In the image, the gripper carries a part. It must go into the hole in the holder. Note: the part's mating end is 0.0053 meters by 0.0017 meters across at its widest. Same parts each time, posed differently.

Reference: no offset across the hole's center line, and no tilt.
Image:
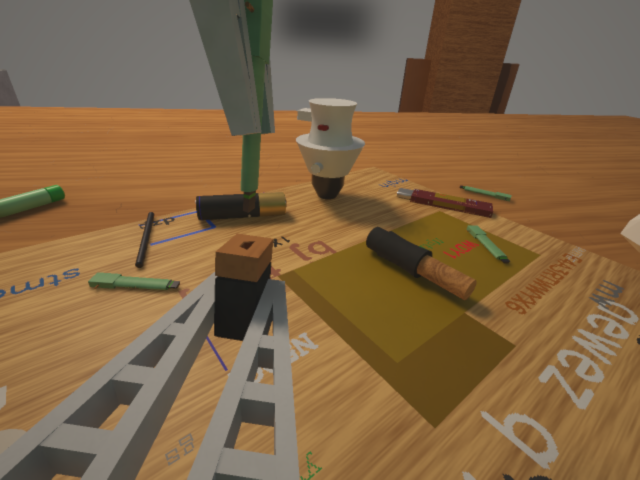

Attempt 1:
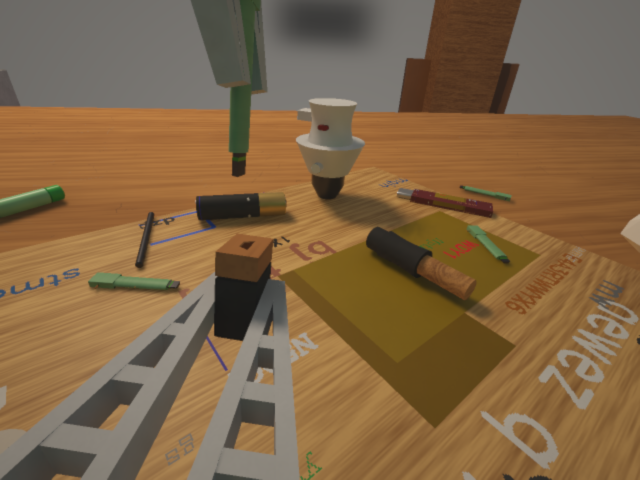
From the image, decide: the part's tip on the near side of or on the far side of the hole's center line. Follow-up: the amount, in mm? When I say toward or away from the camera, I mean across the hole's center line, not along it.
Near side, 4.0 mm
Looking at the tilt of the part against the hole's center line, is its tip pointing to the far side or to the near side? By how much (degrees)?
0.0°
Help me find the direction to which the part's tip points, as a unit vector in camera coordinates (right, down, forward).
[-0.12, 0.95, 0.30]
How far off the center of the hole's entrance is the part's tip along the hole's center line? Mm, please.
18.0 mm

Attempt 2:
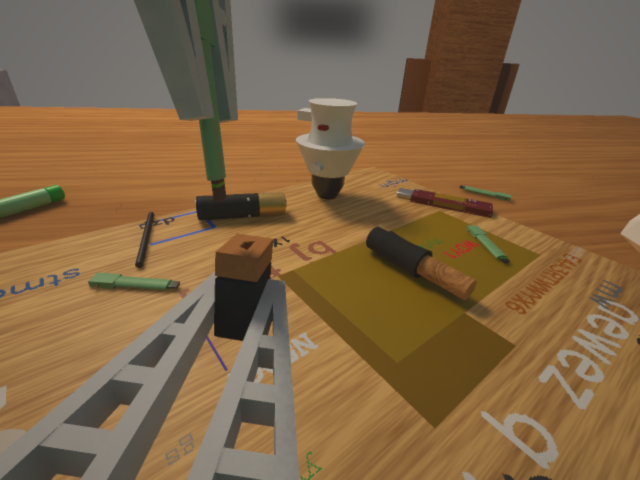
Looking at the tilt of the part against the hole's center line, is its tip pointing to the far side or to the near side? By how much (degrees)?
Near side, 2.3°
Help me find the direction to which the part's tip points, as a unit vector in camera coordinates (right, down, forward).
[0.03, 0.95, 0.30]
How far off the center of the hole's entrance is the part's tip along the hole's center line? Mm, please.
11.1 mm

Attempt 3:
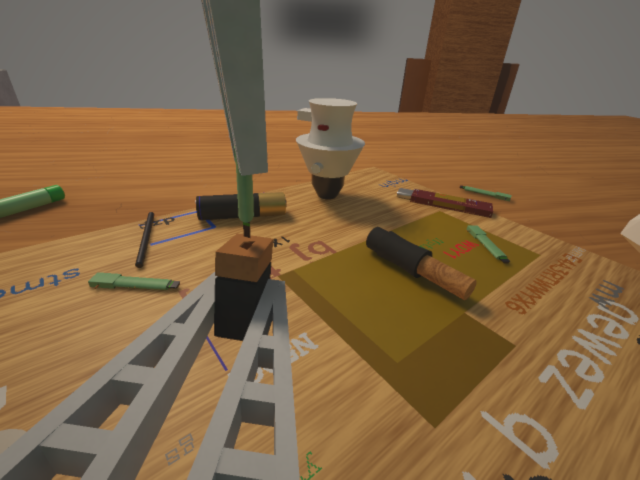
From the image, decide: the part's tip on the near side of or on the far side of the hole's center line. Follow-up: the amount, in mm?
Near side, 0.3 mm
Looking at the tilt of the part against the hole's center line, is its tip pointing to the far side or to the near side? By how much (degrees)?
Far side, 11.7°
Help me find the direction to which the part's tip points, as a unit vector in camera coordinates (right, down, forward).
[-0.08, 0.86, 0.50]
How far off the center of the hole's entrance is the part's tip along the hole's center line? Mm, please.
3.1 mm

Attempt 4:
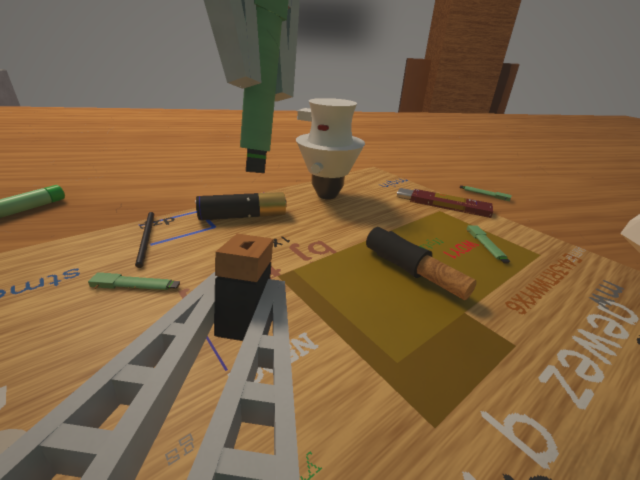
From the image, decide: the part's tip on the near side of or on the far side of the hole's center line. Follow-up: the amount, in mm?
Near side, 1.2 mm
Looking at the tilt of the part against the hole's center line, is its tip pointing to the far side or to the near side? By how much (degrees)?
Near side, 5.2°
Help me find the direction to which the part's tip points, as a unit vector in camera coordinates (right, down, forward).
[-0.13, 0.97, 0.21]
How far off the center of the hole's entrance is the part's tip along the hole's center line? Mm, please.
18.6 mm

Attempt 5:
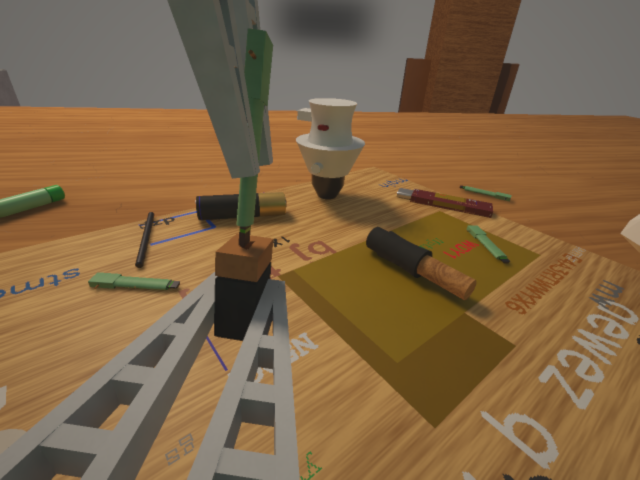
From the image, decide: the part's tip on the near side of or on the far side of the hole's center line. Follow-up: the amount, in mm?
Near side, 2.4 mm
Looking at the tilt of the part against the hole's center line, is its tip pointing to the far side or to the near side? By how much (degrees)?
Near side, 5.7°
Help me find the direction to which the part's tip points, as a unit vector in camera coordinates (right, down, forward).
[-0.13, 0.97, 0.20]
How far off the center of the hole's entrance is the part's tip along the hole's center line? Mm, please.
1.0 mm

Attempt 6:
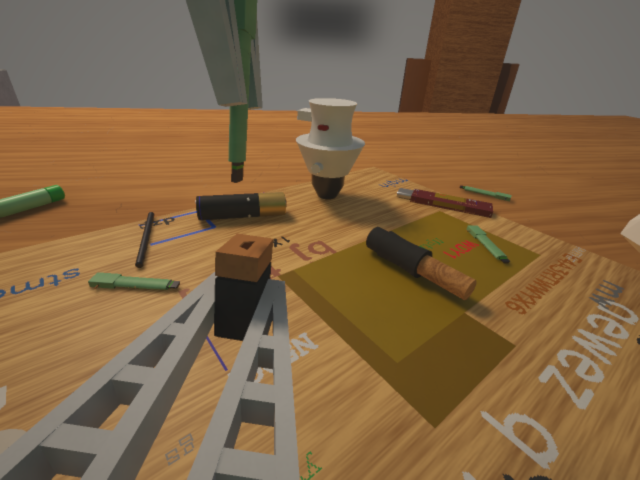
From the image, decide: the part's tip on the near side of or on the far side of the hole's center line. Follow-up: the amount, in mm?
Far side, 6.2 mm
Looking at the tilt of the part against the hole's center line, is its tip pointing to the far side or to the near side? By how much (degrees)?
0.0°
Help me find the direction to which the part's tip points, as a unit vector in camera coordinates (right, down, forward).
[-0.12, 0.95, 0.30]
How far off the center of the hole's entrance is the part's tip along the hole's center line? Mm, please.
14.8 mm

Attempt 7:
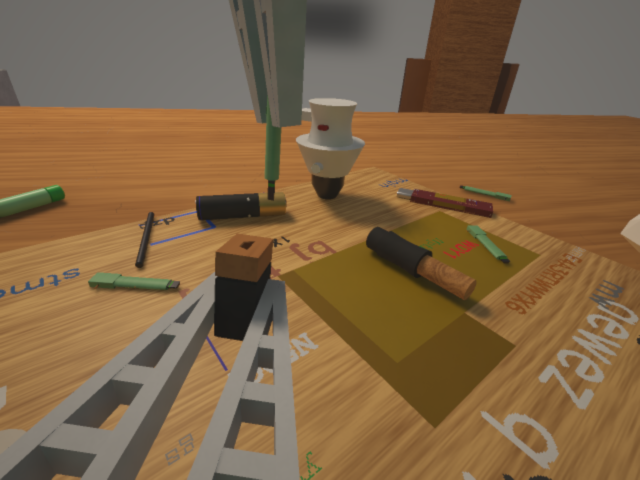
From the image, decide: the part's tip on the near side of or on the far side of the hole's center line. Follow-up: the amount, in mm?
Far side, 2.5 mm
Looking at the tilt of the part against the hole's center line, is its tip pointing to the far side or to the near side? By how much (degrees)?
Far side, 0.9°
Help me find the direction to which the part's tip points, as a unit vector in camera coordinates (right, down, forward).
[-0.09, 0.94, 0.32]
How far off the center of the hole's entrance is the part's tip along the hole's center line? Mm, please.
11.9 mm
